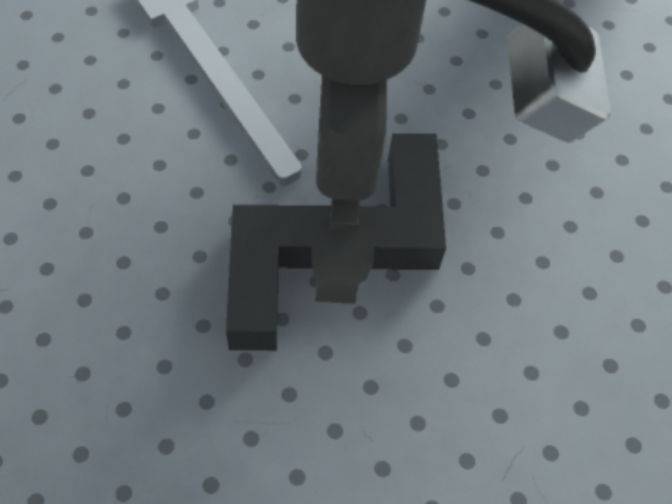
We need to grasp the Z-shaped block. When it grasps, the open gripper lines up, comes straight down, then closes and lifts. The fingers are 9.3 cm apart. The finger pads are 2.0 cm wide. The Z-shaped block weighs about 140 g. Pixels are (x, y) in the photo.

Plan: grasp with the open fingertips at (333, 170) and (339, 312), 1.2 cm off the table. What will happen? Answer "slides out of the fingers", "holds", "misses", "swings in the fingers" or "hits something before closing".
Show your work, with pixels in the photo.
Way in: clear.
The fingers overlap it by 1.4 cm from their tips.
Width at the pads: 2.6 cm
Once gripped, the pads press on it head-on.
Weight: about 140 g
Center of mass: (336, 237), 0.1 cm horizontally from the middle of where it's gripped
The pads can hold that.
Answer: holds
